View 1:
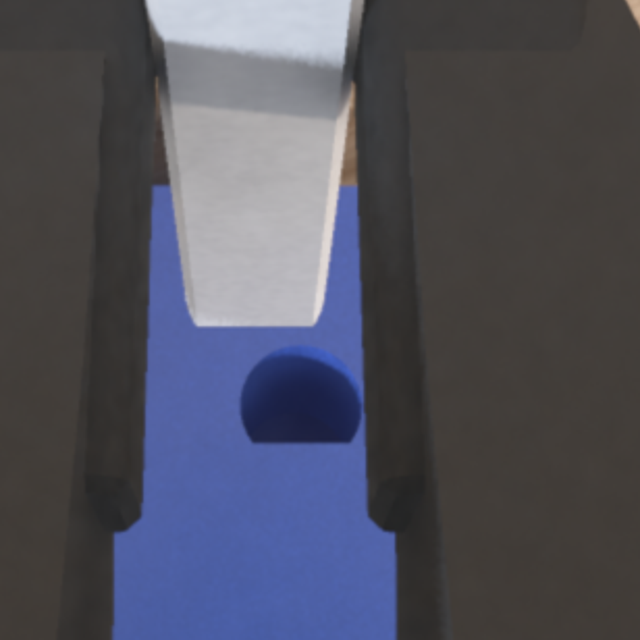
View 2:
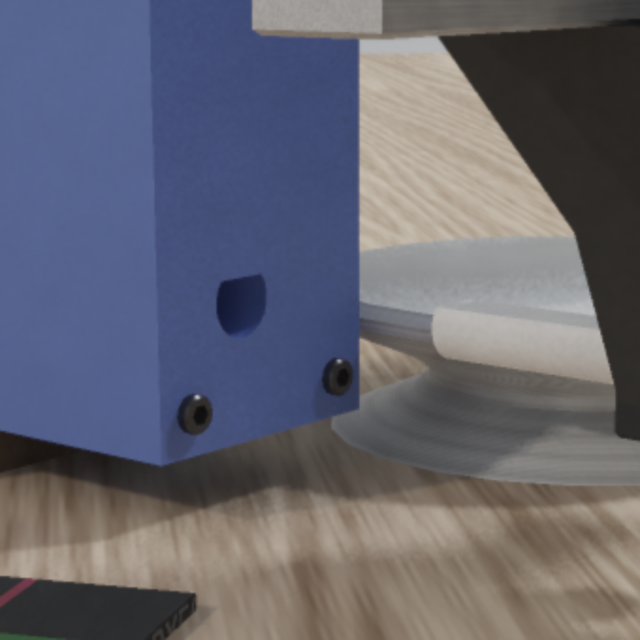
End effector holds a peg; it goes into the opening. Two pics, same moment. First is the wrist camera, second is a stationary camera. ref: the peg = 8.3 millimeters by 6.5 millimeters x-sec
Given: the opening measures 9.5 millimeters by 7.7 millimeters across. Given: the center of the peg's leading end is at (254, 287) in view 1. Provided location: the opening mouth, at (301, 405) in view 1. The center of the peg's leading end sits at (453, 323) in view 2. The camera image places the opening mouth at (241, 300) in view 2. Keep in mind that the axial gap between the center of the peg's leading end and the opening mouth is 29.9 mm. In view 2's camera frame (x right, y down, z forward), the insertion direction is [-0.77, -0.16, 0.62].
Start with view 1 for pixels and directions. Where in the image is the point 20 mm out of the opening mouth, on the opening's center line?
(309, 332)
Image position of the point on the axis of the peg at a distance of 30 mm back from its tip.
(254, 69)
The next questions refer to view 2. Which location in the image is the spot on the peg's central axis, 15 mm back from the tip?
(561, 338)
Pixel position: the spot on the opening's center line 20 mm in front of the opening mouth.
(367, 319)
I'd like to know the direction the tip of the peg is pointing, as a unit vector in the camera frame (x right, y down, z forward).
[-0.77, -0.16, 0.62]
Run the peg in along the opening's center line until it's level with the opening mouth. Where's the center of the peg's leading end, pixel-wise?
(260, 296)
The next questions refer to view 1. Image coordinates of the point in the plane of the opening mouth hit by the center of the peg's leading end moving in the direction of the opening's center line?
(254, 407)
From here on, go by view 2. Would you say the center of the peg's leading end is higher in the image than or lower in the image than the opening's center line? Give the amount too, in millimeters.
Higher, 0.9 mm
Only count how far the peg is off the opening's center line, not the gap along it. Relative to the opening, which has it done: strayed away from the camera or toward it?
away
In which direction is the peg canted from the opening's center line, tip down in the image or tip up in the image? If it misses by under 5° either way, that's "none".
none
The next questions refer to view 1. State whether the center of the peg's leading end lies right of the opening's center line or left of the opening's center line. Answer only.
Left
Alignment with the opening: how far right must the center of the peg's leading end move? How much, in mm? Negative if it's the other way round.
3.6
